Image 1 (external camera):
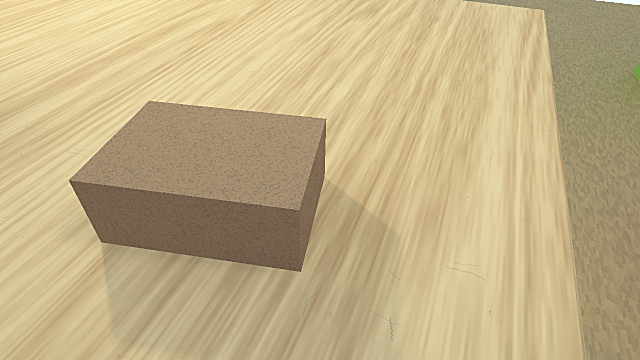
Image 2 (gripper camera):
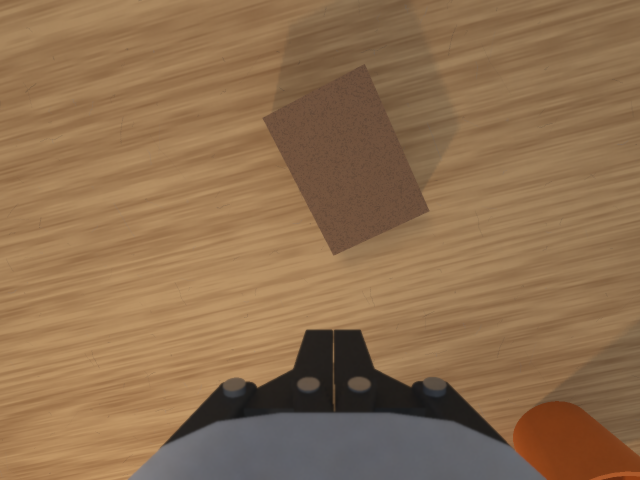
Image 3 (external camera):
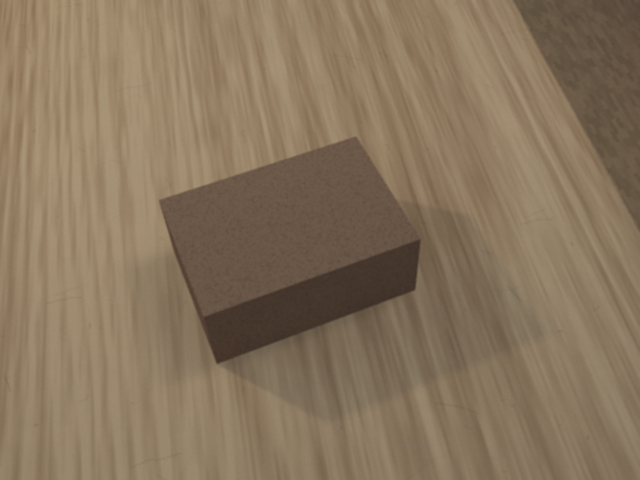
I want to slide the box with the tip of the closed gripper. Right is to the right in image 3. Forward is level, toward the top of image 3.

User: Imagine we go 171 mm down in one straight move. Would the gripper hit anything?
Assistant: Yes.
